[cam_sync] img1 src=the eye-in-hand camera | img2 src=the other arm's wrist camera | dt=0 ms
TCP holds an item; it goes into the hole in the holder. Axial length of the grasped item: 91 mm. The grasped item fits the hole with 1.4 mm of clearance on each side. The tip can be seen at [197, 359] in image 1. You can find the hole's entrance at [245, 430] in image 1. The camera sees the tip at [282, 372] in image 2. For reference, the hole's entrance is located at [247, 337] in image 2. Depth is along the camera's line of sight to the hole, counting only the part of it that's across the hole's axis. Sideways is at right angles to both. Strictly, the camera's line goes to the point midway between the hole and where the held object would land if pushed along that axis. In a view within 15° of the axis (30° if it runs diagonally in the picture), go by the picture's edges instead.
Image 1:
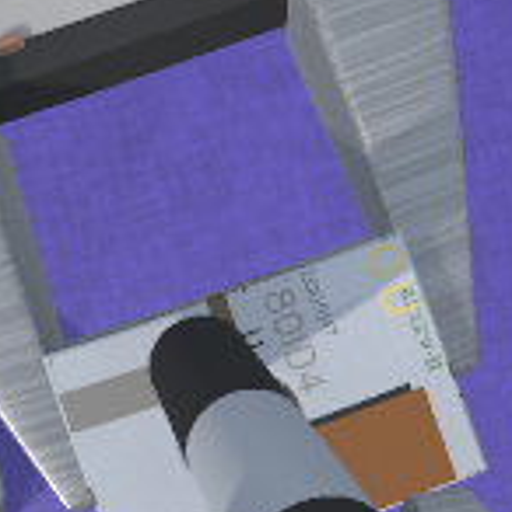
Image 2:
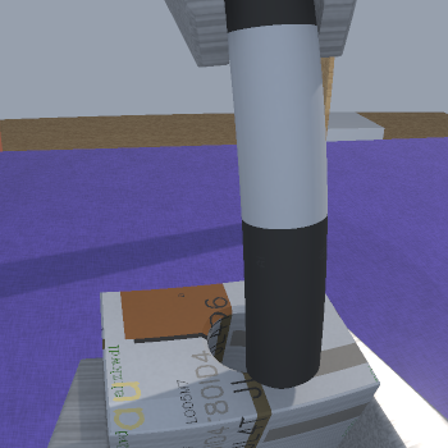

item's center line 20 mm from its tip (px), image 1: [229, 414]
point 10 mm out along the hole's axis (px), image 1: [249, 441]
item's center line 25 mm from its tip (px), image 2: [285, 242]
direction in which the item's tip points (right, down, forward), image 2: [0.10, 0.99, 0.13]
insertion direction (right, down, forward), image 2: [-0.02, 0.92, 0.40]
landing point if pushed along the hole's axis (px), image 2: [279, 379]
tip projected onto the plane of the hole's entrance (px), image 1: [197, 357]
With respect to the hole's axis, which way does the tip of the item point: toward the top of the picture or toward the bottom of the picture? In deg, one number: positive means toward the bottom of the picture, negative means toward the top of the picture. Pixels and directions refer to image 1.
-14
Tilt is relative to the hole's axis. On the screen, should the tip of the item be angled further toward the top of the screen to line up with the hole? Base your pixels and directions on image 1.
No
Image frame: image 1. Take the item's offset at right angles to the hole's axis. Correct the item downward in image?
Yes
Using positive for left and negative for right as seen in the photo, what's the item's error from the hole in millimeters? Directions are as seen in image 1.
+6 mm
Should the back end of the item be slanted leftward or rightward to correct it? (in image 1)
It should be slanted leftward.
